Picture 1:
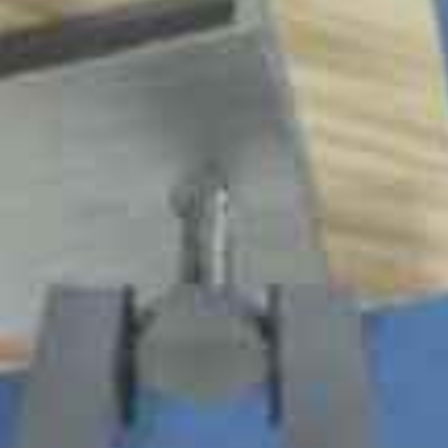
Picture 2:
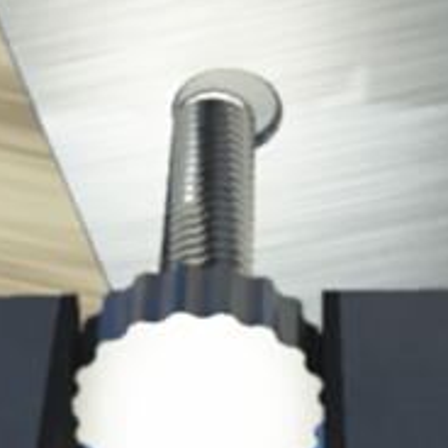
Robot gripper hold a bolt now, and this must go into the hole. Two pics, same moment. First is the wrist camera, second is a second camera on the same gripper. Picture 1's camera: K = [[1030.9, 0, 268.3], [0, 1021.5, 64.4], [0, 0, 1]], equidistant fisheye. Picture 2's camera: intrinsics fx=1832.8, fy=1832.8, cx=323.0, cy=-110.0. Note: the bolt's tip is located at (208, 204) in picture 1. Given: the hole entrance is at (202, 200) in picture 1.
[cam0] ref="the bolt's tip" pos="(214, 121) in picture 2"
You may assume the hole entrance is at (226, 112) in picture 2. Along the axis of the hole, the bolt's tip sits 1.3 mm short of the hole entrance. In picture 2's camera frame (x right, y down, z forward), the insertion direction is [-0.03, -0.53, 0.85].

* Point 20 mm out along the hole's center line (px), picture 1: (195, 274)
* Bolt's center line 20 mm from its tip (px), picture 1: (204, 283)
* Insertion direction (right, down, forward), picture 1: [-0.01, -0.45, 0.89]
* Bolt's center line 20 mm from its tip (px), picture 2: (206, 267)
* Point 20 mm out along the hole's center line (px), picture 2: (223, 263)
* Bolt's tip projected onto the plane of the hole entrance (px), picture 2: (214, 113)
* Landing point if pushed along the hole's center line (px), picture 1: (209, 200)
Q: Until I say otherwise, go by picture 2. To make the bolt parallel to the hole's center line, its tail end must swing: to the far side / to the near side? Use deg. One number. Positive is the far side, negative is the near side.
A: 2
